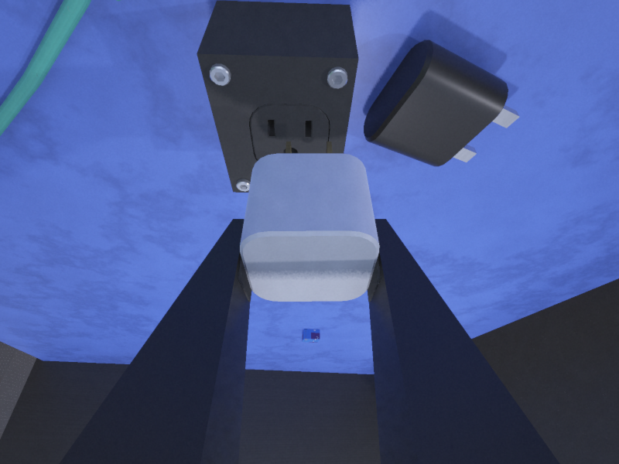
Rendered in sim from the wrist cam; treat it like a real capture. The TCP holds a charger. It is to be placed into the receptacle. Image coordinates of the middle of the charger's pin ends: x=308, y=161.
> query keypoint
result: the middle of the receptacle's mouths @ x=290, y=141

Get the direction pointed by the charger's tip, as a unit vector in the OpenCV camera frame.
[-0.01, -0.78, 0.63]

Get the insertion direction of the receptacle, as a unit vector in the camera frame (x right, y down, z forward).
[0.00, -0.83, 0.55]

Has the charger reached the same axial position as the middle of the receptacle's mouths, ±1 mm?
No

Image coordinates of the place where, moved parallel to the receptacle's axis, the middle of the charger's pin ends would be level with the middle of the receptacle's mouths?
x=308, y=138

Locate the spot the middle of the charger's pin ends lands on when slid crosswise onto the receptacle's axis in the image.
x=289, y=164

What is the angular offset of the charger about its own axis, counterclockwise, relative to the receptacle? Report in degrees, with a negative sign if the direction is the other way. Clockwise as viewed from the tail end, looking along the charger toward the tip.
+2

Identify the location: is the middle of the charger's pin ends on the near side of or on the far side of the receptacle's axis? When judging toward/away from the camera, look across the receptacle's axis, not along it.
Near side

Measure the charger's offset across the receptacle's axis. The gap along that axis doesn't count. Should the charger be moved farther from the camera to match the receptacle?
Yes

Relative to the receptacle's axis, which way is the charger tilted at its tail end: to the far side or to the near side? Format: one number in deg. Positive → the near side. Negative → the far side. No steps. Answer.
+6
